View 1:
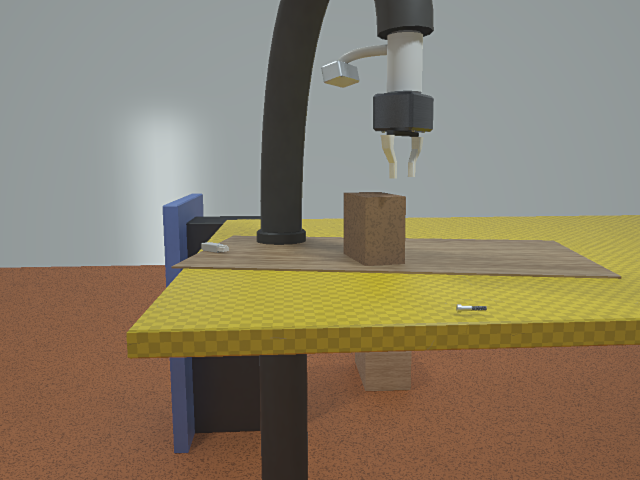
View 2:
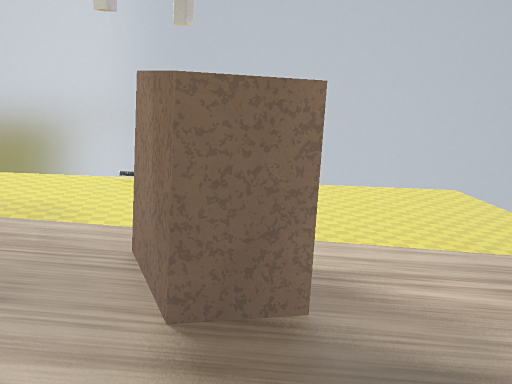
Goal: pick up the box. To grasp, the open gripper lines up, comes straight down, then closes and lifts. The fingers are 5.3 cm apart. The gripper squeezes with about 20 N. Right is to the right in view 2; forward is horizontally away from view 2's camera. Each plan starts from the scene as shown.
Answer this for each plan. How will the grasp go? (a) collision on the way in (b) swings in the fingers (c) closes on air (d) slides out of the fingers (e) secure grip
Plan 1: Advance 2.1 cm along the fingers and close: c
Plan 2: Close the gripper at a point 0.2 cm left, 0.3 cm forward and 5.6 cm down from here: d
